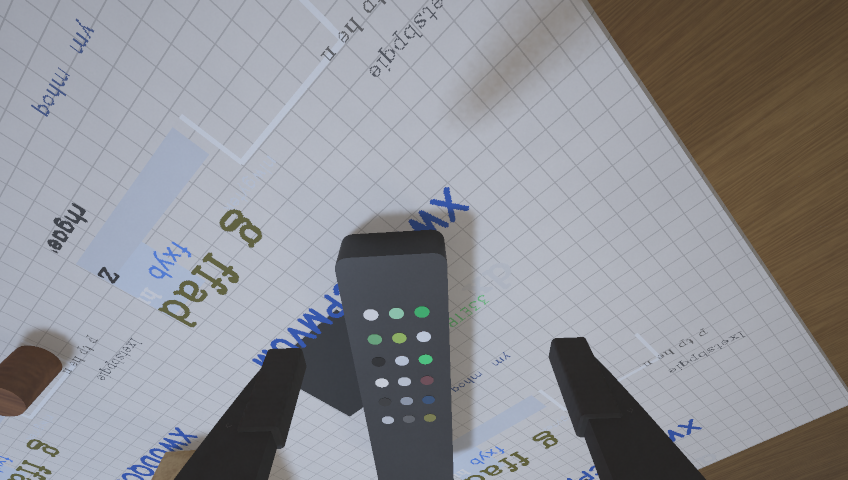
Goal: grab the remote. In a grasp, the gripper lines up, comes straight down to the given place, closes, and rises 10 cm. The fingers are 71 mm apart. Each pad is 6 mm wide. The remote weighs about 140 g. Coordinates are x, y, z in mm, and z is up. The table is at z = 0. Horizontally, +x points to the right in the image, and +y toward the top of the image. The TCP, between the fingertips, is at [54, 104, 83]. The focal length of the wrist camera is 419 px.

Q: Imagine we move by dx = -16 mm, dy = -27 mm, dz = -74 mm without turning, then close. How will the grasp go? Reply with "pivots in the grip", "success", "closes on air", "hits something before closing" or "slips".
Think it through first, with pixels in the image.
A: Open fingertips: [312, 277] and [462, 271]
Their height above the table: 8 mm
Way in: clear.
The fingers overlap it by 11 mm from their tips.
Width at the pads: 49 mm
Once gripped, the pads press on it head-on.
Weight: about 140 g
Center of mass: [406, 381], 74 mm horizontally from the middle of where it's gripped
The pads can hold that.
Answer: success

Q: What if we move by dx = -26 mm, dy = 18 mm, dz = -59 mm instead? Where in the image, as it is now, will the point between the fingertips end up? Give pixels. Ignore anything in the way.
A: [356, 205]

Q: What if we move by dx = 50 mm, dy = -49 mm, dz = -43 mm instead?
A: [536, 354]
